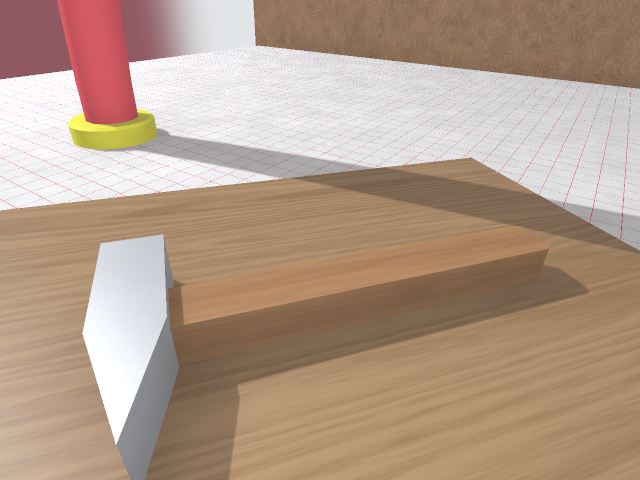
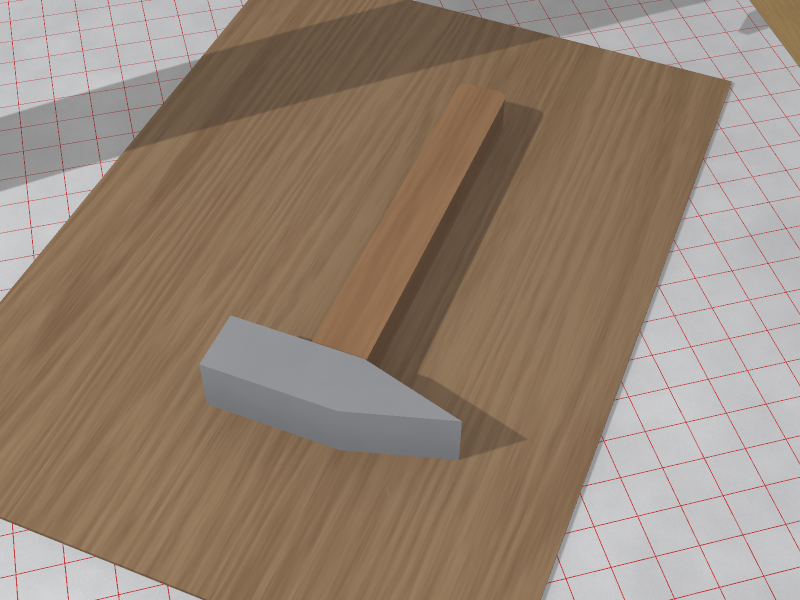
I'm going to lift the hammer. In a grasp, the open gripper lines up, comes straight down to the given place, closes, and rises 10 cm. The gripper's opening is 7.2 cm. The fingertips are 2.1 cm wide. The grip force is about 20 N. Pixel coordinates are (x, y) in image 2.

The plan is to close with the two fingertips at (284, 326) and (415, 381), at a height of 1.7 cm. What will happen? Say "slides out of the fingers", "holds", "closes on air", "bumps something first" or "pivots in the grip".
holds

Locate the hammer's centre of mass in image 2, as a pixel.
(324, 372)
